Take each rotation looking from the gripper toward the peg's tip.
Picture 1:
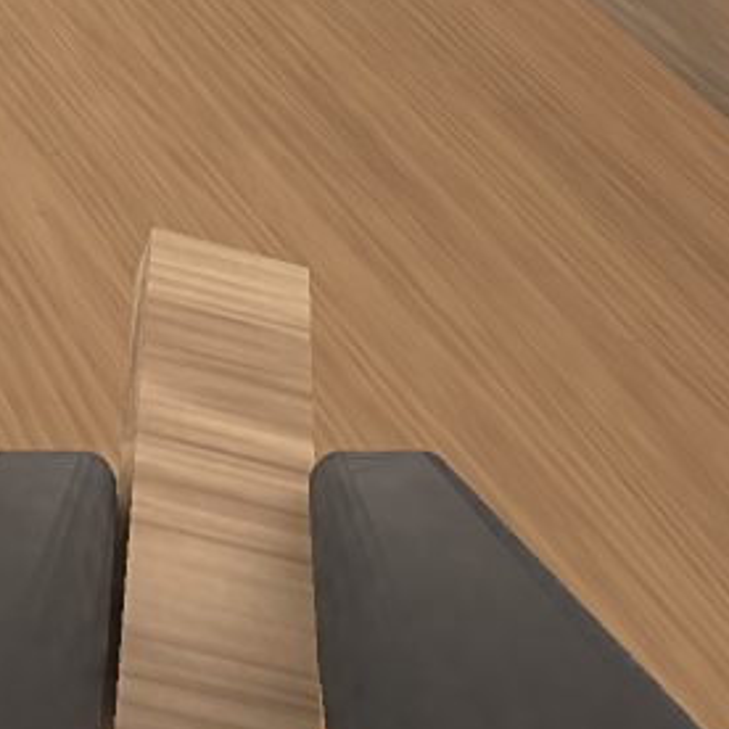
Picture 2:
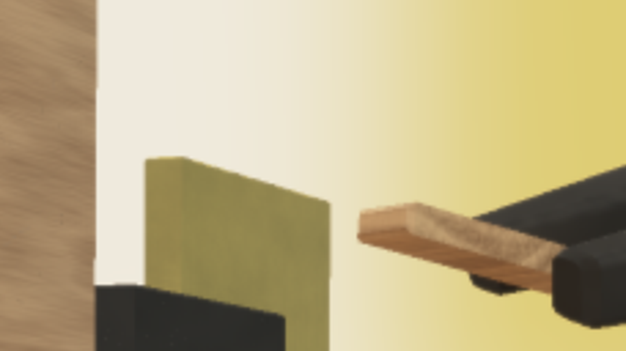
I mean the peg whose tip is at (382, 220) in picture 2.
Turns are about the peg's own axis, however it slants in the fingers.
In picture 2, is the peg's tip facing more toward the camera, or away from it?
toward
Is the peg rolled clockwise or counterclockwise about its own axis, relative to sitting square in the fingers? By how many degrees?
17° clockwise
